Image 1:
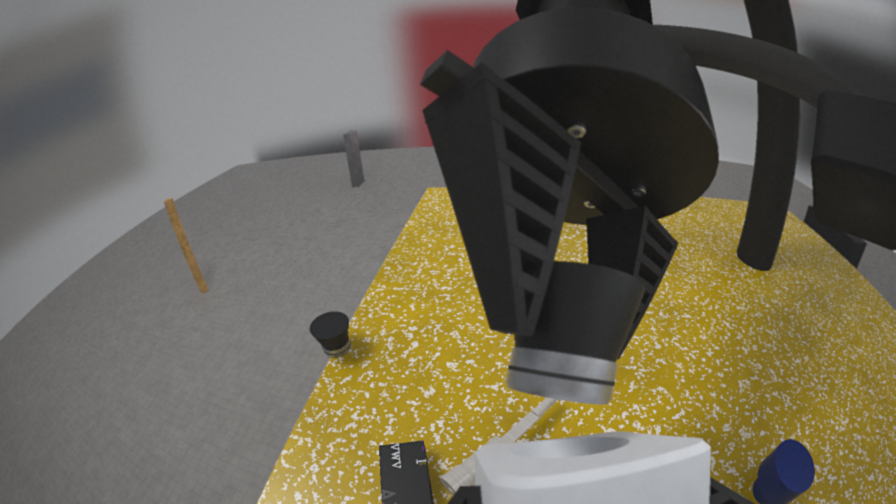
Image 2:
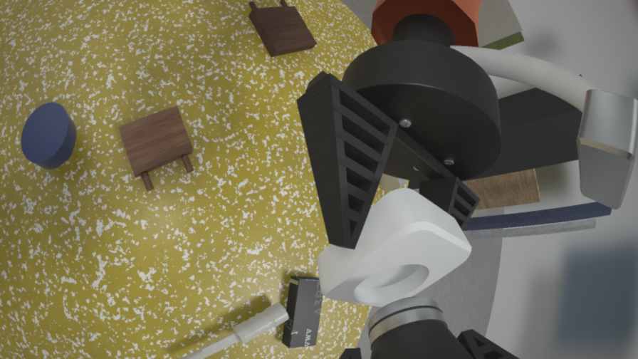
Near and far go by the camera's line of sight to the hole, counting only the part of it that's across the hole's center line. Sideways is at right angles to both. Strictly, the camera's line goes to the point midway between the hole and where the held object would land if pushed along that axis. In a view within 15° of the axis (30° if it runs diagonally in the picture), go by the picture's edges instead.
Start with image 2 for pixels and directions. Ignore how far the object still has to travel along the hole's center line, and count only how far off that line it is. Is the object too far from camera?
Yes

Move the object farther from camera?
No

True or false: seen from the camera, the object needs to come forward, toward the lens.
True

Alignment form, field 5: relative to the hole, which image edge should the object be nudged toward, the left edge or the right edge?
Left edge

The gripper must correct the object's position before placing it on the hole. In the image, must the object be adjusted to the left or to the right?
To the left

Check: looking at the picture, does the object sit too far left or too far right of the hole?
Too far right

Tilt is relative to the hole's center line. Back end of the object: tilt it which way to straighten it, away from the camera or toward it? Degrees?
Away from the camera, 15°

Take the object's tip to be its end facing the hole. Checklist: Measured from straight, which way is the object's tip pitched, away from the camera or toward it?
The tip is pitched 15° away from the camera.

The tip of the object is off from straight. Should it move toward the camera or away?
toward
